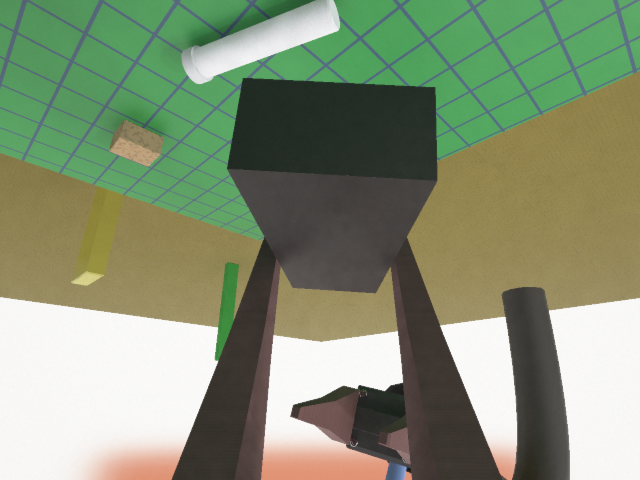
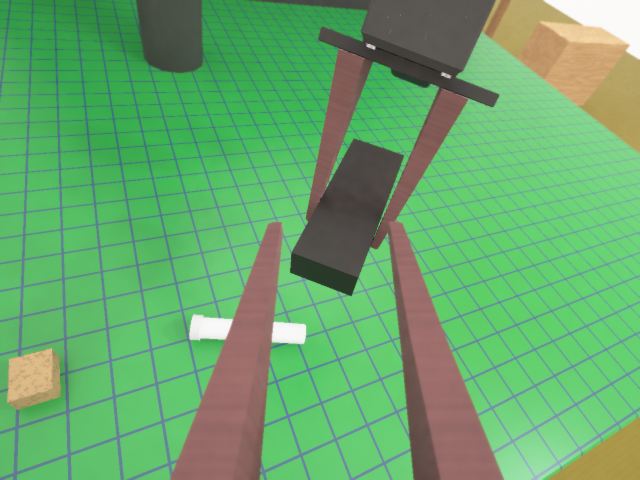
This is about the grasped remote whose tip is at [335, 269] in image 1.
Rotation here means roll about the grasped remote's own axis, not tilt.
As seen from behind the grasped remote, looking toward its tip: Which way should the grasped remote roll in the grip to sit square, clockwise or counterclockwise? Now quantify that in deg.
counterclockwise, 4°
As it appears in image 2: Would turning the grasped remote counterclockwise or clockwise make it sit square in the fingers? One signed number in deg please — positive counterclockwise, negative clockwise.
-4
